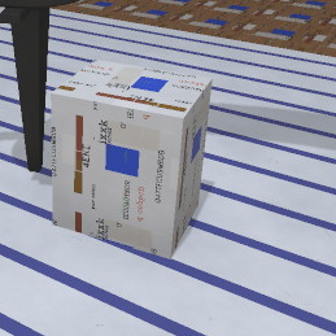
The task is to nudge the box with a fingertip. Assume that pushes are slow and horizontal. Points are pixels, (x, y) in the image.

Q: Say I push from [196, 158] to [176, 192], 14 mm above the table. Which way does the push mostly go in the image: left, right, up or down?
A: down

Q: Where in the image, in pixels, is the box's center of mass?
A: [130, 153]

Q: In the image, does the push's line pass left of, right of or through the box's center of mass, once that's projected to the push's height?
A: Right of it

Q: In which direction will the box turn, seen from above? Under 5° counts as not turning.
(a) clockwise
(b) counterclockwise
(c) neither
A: a
